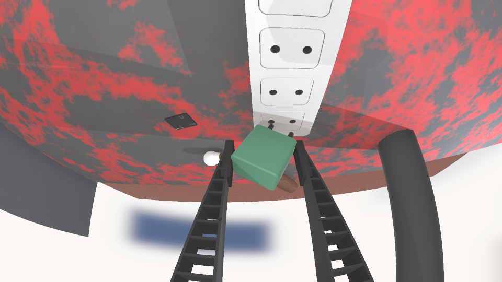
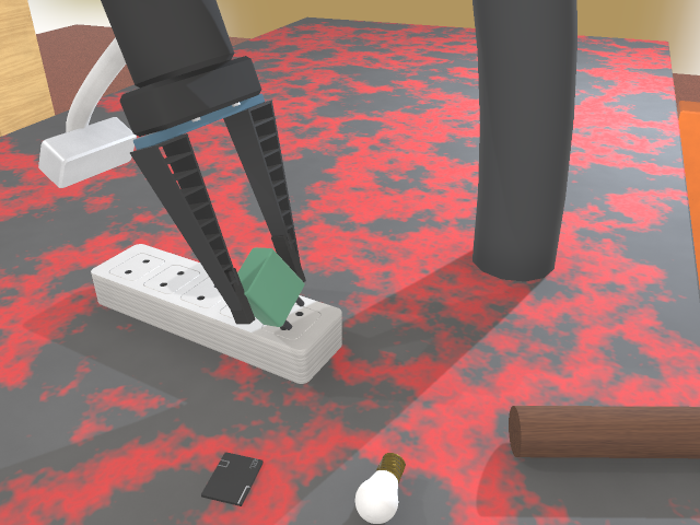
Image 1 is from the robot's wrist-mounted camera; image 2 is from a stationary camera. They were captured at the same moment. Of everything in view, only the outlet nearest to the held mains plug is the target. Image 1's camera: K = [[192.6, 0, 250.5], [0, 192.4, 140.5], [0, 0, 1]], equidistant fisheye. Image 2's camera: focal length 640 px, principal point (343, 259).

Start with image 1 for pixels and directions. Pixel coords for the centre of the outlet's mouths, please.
(282, 121)
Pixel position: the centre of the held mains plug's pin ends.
(281, 129)
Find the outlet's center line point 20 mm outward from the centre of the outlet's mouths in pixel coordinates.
(284, 141)
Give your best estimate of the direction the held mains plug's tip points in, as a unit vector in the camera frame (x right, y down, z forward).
[0.47, -0.60, 0.65]
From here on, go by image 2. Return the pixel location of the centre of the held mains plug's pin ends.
(296, 316)
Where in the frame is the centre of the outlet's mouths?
(292, 320)
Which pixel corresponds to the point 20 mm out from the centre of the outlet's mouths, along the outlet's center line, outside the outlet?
(290, 296)
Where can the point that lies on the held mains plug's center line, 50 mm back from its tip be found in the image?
(254, 273)
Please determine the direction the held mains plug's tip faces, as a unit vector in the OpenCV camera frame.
[0.49, 0.60, 0.64]
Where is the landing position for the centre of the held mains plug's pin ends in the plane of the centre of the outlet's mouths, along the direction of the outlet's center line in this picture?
(296, 322)
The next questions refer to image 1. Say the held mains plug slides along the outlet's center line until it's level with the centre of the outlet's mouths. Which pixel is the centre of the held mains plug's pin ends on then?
(281, 124)
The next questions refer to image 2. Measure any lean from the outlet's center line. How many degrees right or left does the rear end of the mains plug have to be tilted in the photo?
30.5° right.
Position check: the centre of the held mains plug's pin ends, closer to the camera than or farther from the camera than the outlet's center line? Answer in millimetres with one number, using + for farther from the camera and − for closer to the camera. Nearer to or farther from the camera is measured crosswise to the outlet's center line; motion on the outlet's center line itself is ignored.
-2.7
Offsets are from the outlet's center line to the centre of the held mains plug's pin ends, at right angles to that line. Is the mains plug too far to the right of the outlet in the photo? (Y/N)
Y
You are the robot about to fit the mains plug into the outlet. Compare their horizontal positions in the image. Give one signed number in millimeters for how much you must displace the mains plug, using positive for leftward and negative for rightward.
+3.1 mm
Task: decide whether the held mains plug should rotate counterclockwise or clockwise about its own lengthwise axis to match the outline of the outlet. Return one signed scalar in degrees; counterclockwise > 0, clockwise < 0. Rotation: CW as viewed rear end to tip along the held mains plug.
2.8
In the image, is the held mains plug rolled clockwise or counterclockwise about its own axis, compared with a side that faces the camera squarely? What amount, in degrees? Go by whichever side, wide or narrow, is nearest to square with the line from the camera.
Counterclockwise, 25.3°
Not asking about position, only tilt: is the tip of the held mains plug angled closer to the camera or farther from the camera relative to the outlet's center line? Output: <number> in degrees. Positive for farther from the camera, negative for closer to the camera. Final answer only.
13.4
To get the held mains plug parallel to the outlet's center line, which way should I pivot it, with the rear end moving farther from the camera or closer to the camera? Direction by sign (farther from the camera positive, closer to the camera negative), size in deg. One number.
13.4
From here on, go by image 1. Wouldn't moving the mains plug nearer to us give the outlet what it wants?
Yes
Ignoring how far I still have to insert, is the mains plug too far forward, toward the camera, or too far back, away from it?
It's too far back.
